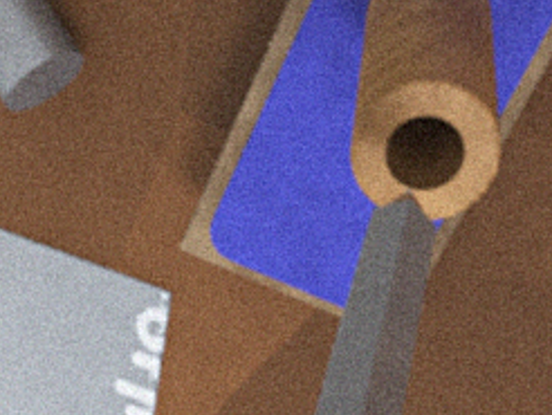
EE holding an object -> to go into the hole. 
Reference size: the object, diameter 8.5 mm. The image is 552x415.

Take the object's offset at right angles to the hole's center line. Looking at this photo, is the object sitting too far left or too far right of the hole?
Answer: It's sitting too far left.
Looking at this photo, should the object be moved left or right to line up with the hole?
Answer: It should be moved right.
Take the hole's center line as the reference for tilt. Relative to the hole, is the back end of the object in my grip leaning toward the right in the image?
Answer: No
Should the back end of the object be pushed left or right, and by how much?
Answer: Right, 3.7°
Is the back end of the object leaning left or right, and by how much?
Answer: Left, 3.7°
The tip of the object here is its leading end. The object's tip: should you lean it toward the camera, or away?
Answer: toward
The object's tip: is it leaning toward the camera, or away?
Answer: away
